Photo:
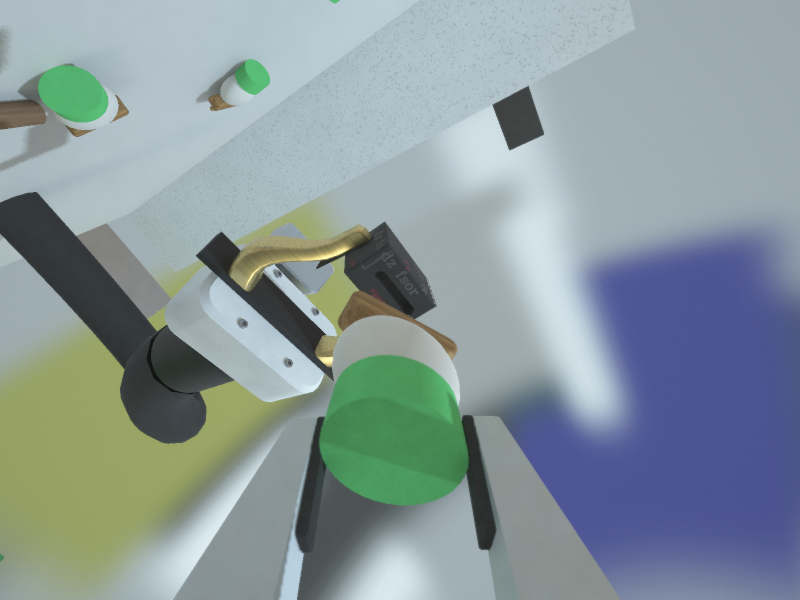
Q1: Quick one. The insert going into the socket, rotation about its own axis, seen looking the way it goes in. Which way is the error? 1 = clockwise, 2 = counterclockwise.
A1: 2

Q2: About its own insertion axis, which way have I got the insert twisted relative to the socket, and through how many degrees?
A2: Counterclockwise, through 25 degrees.

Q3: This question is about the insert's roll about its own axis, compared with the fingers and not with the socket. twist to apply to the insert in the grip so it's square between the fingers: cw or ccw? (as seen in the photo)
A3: ccw

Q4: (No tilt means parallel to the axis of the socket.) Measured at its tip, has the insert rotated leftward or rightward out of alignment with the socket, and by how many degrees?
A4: Rightward, 5°

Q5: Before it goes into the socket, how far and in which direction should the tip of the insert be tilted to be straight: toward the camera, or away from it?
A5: 11° toward the camera

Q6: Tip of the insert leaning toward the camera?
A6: No
